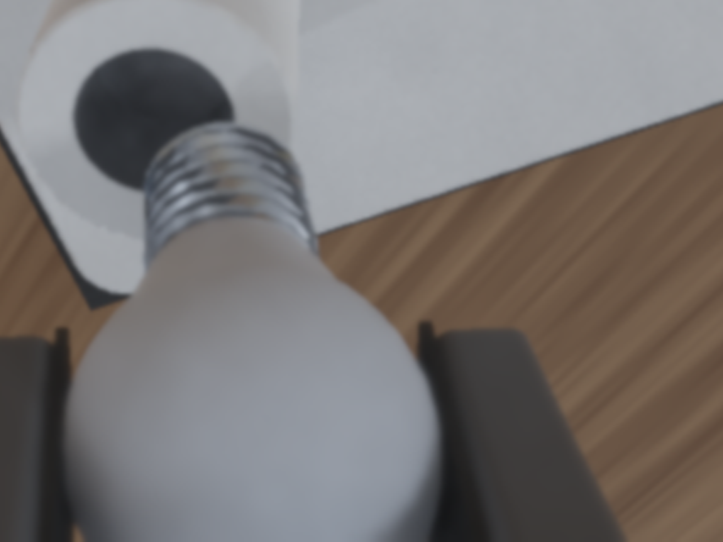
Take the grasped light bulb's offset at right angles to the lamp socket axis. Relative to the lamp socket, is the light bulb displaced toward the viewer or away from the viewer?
Away from the viewer
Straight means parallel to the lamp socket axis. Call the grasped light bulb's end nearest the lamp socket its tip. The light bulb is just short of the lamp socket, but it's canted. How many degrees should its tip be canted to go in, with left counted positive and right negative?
-7°
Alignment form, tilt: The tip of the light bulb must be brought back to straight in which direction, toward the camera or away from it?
The tip must be brought back 4° away from the camera.
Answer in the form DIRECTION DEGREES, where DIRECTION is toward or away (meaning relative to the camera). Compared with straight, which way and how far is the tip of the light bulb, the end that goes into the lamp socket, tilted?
toward 4
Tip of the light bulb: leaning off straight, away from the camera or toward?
Toward
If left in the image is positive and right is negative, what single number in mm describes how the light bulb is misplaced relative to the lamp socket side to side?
-5.9 mm
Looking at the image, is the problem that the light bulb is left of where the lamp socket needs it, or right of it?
It's right of it.
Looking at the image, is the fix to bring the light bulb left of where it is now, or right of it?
The fix is to bring it left.
